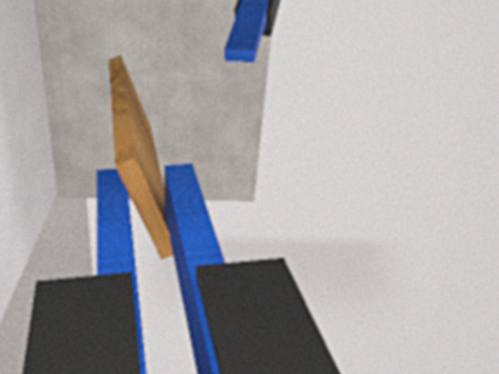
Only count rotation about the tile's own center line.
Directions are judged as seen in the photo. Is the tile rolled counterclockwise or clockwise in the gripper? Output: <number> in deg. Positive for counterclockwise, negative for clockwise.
20
